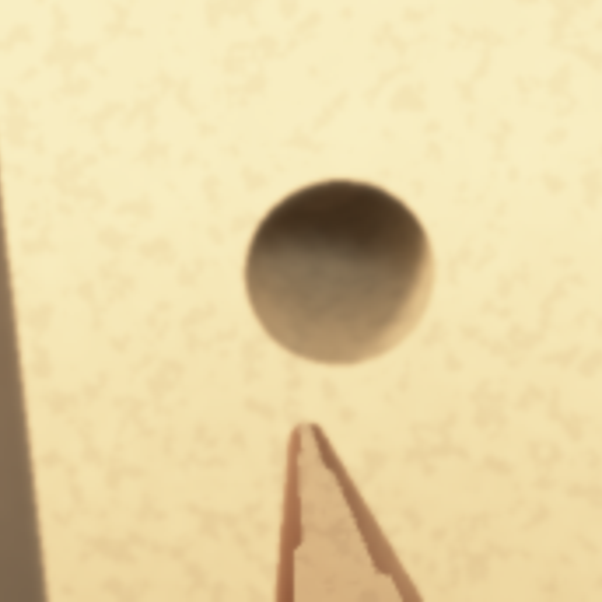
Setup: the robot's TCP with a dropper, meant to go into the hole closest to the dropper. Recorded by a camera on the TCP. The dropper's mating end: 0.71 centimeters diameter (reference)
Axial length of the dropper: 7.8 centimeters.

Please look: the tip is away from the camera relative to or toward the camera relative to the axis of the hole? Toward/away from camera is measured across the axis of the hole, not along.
toward

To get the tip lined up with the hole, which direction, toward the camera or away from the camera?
away

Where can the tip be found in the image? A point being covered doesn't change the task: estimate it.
(307, 439)

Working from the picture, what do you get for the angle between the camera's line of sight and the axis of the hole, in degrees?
18

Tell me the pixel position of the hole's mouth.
(339, 272)

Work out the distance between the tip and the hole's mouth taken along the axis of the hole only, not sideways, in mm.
22.9

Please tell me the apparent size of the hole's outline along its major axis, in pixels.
192

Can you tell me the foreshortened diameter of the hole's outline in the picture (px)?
186

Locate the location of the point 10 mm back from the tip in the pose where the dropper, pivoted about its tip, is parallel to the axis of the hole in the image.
(322, 555)

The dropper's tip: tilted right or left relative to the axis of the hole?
left

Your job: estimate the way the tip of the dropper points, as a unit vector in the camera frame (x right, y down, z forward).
[-0.06, -0.09, 0.99]

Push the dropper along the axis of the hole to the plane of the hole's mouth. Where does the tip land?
(283, 255)

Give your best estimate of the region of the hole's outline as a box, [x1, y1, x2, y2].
[243, 178, 435, 365]

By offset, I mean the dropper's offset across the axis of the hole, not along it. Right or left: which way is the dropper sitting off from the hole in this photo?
left

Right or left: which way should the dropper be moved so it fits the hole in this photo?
right

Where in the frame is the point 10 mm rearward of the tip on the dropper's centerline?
(332, 552)

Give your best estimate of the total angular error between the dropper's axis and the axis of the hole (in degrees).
2
